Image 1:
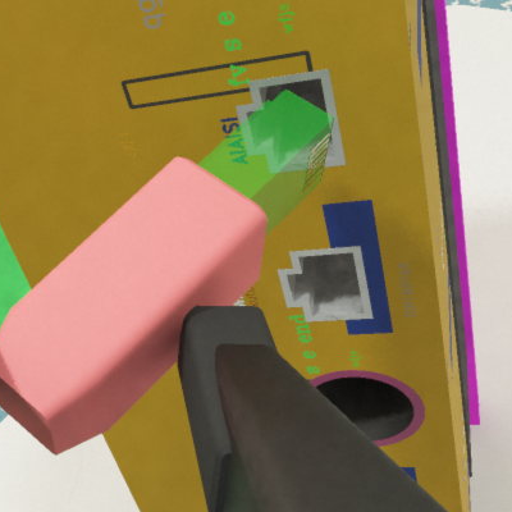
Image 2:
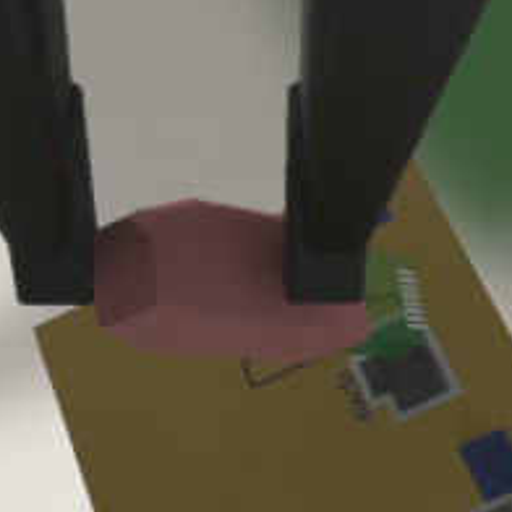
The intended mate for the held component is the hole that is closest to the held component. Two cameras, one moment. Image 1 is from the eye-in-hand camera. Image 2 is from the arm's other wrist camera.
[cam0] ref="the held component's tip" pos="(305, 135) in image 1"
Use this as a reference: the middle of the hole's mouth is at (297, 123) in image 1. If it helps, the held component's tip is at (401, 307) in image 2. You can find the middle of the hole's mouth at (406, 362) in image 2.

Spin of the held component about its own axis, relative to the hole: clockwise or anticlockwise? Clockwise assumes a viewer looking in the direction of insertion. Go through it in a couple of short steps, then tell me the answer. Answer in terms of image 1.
Across its tip, its midline runs from (274, 117) to (336, 154)
Matched to the hole, that would run from (275, 126) to (336, 145)
So it's rolled about 20° clockwise
=> Clockwise

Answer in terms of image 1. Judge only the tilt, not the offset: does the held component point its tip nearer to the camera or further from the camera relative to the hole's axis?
Nearer

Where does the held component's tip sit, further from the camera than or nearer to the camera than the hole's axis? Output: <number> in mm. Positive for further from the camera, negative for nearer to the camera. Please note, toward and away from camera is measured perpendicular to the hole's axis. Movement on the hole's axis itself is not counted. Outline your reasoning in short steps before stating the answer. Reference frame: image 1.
Image 1: tip at (305, 135), hole at (297, 123)
Image 2: tip at (401, 307), hole at (406, 362)
Let g be the gap along the axis, d the offset away from image 1's camera, and s the offset to the right in image 1
s ≈ 1.0 mm
In image 1 it looks 1.3 mm out along the axis: 0.6 g + 0.8 d = 1.3
In image 2 it looks 6.8 mm out along the axis: 0.4 g - 0.91 d - 0.12 s = 6.8
Solving: g = 7.8 mm, d = -4.2 mm
=> -4.2

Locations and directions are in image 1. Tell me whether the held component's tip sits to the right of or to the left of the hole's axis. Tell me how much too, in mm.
1.0 mm right

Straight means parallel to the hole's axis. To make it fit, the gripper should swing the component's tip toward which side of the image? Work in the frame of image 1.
Left

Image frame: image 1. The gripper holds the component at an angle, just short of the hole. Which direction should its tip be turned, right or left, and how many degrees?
Left, 33 degrees
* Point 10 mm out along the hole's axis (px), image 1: (291, 175)
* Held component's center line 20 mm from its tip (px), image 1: (190, 245)
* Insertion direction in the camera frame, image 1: [0.25, -0.73, 0.64]
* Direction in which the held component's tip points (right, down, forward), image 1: [0.71, -0.65, 0.27]
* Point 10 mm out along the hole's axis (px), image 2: (396, 331)
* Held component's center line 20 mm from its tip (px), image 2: (296, 293)
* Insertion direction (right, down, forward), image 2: [0.22, 0.46, 0.86]
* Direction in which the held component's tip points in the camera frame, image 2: [0.69, 0.12, 0.72]
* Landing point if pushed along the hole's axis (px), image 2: (408, 332)
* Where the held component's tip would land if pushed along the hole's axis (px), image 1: (309, 96)
